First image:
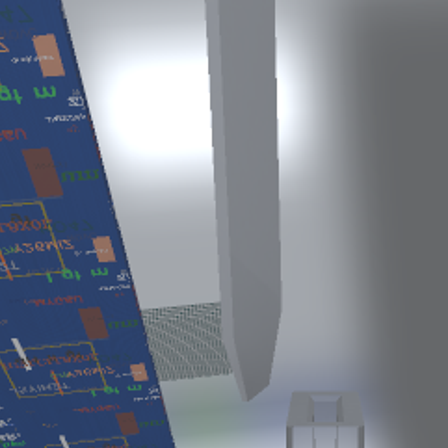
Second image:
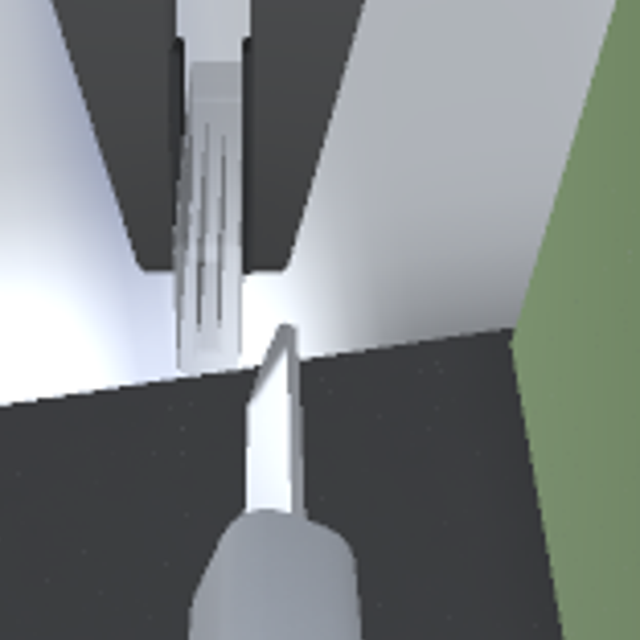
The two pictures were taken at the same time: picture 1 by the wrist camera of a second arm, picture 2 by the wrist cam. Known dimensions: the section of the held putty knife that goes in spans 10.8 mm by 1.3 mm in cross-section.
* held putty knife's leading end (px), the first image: [255, 392]
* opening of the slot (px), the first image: [325, 407]
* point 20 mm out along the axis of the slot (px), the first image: [325, 211]
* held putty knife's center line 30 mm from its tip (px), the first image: [245, 104]
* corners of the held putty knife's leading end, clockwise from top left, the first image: [242, 401], [263, 384], [268, 385], [247, 402]
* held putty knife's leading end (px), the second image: [272, 345]
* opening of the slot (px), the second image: [207, 310]
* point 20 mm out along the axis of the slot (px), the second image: [202, 402]
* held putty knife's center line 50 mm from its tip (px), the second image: [272, 512]
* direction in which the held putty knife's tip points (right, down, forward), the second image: [0.02, -0.40, 0.92]
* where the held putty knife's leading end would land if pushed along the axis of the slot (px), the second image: [272, 342]
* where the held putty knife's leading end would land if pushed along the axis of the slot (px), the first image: [256, 399]
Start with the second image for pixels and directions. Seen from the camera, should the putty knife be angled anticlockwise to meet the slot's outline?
Yes
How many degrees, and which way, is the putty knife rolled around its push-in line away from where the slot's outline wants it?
24° clockwise.
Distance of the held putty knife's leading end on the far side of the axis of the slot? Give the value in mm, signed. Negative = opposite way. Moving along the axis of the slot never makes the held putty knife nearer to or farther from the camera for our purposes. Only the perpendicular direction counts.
4
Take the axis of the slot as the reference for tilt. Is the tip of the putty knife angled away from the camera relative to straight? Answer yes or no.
yes
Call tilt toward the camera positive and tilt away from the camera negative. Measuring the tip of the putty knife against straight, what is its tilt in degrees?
-13°
